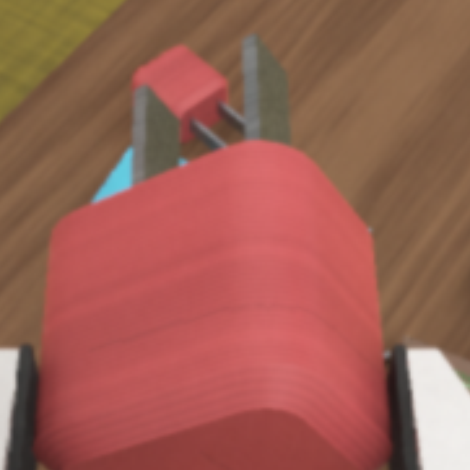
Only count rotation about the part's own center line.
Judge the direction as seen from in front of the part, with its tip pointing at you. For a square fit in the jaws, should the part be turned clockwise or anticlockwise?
Anticlockwise
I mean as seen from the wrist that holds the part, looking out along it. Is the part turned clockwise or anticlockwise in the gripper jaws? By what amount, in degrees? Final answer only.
Anticlockwise, 32°
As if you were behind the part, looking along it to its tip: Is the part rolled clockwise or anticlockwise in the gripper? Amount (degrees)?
Anticlockwise, 32°
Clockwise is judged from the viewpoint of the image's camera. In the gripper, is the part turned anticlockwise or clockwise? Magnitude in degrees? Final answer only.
Anticlockwise, 32°
